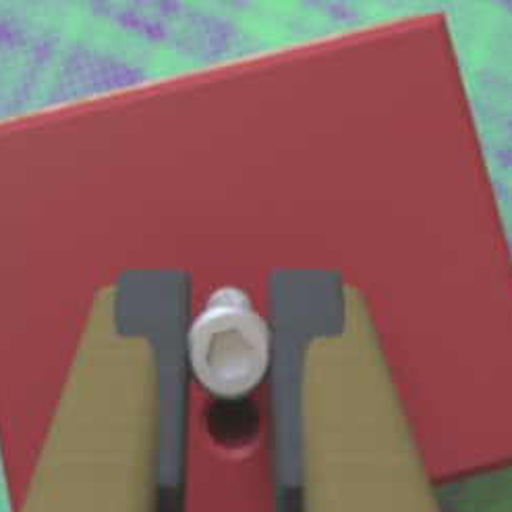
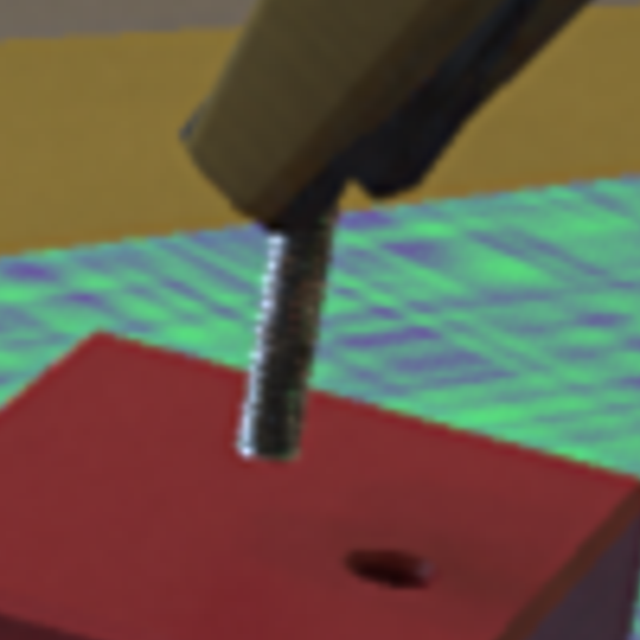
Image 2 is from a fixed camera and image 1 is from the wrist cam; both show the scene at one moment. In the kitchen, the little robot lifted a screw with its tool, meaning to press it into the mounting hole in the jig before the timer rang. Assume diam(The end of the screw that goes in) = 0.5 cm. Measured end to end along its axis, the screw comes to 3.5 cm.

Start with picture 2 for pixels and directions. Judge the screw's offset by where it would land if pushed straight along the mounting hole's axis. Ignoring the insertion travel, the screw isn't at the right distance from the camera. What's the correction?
Bring it closer to the camera.
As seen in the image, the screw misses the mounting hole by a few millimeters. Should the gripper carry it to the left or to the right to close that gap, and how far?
To the right, 11.0 mm
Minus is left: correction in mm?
11.0 mm
